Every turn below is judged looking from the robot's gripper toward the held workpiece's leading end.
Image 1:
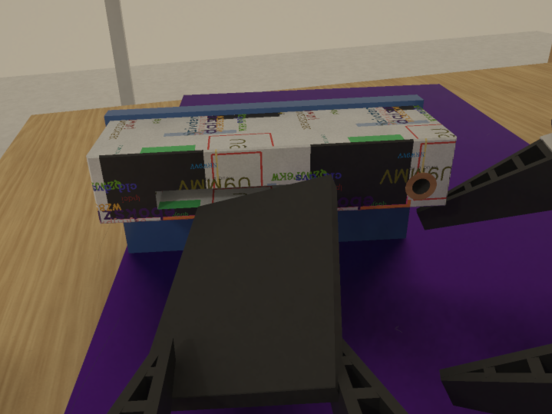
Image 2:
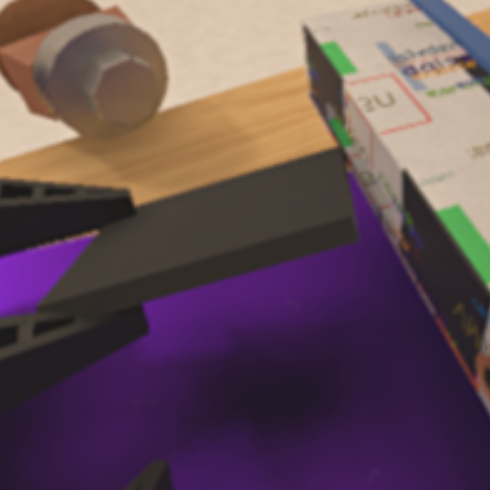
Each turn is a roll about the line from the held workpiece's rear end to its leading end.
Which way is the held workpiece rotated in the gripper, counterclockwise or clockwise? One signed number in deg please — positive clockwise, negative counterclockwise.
-22.3
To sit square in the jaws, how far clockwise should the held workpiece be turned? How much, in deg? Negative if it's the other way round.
22.3
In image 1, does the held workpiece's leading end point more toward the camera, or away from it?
away
